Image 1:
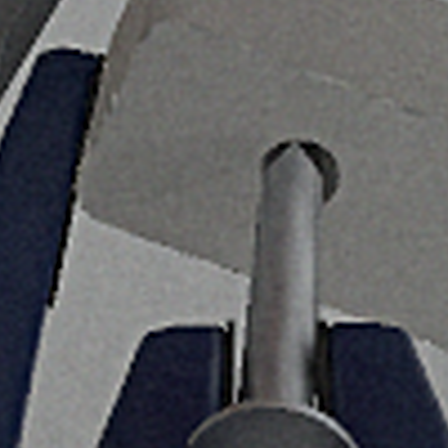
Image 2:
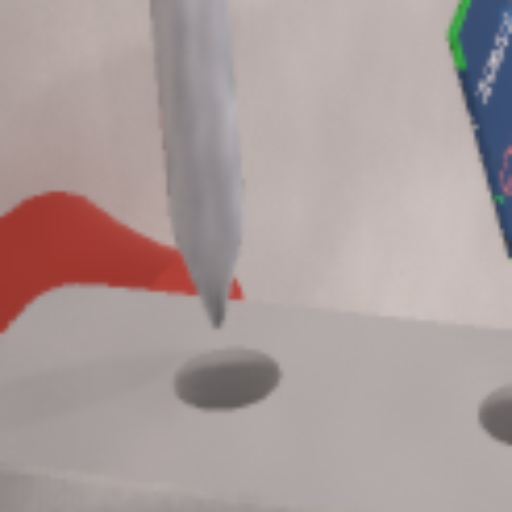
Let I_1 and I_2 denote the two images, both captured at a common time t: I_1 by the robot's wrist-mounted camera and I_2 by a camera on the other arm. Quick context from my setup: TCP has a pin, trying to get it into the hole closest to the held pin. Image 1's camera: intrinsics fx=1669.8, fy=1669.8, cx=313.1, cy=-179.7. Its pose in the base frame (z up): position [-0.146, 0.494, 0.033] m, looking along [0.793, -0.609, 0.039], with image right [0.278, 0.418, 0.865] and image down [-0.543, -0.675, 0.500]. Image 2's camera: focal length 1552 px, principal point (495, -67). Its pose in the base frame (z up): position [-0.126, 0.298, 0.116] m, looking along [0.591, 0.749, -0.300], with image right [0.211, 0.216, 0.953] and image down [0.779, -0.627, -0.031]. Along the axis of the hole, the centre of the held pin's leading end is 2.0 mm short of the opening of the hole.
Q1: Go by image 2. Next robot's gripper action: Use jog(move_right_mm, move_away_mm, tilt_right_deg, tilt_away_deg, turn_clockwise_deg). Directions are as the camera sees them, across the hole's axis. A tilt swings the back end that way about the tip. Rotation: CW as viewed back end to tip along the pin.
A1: jog(0.5, -4.7, 2, -5, 0)
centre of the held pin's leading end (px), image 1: (294, 146)
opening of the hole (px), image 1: (298, 176)
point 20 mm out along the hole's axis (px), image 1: (297, 290)
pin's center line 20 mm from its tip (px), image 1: (288, 242)
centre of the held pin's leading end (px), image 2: (217, 325)
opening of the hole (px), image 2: (226, 378)
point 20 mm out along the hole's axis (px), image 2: (214, 151)
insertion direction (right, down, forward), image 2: [-0.01, 0.95, 0.32]
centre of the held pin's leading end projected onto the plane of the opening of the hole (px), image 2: (218, 346)
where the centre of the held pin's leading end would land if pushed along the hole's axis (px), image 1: (294, 136)
